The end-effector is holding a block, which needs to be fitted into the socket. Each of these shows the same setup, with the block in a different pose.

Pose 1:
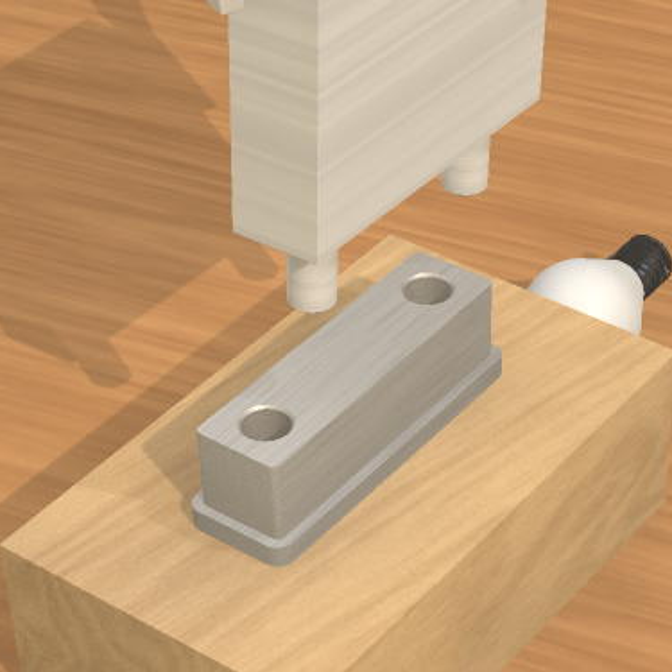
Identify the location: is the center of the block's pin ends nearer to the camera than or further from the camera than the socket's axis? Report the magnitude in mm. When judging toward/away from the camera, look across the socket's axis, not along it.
8 mm further
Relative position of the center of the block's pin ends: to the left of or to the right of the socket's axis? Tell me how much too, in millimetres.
8 mm right
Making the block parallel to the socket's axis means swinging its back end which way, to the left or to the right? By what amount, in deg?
2° left
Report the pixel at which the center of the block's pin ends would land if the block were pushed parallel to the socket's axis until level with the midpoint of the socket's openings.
(392, 323)
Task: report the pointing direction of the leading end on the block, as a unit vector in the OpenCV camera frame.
[-0.02, 0.78, 0.63]

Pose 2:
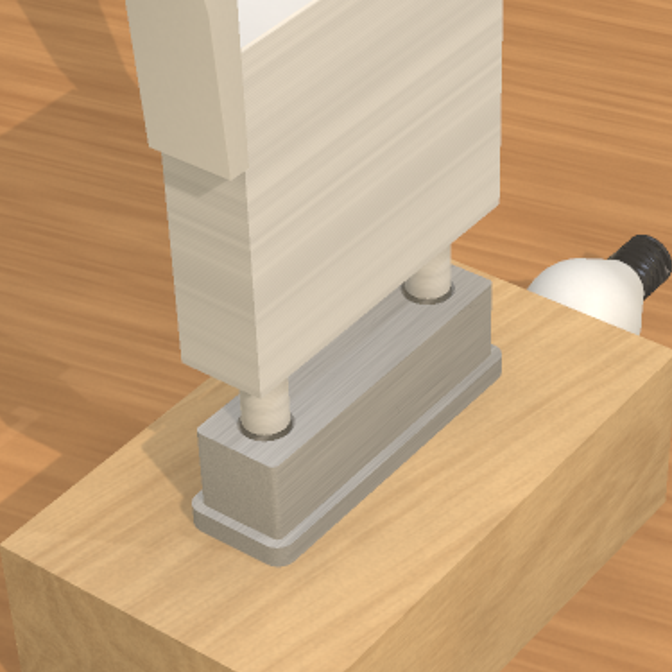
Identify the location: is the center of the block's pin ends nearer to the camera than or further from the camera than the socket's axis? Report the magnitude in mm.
0 mm
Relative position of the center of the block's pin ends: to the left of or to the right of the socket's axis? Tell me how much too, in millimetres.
0 mm
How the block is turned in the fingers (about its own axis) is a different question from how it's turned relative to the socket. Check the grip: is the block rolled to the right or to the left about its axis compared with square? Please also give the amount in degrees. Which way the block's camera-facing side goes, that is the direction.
0°
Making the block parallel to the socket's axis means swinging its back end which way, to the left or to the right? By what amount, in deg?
0°
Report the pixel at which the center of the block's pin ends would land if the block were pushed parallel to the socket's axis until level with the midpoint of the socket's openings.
(349, 353)
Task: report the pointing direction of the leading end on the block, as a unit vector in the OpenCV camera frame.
[0.02, 0.74, 0.67]

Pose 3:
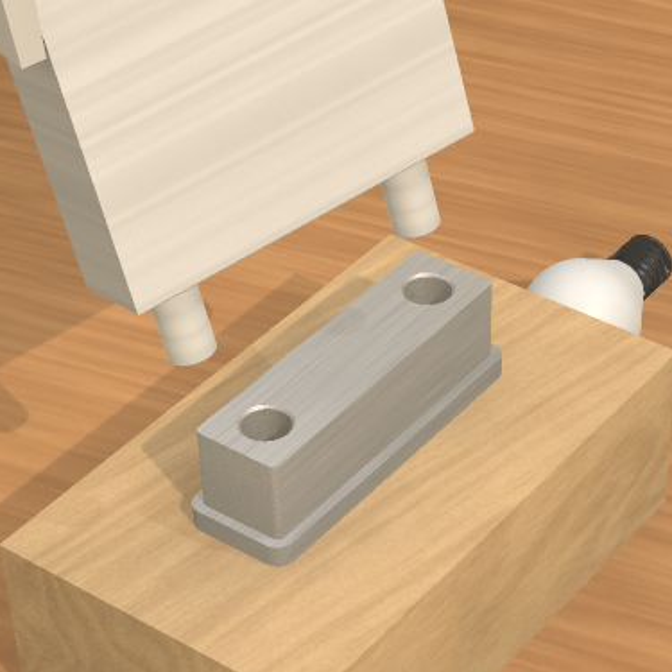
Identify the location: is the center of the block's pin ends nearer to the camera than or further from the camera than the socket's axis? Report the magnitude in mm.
8 mm nearer
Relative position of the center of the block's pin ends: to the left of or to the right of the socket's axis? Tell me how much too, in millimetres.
7 mm left
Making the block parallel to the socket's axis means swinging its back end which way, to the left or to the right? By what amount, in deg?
12° right
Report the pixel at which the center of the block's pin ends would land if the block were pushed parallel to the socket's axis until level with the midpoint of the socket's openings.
(312, 384)
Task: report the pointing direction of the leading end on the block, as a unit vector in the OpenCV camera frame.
[0.24, 0.81, 0.54]
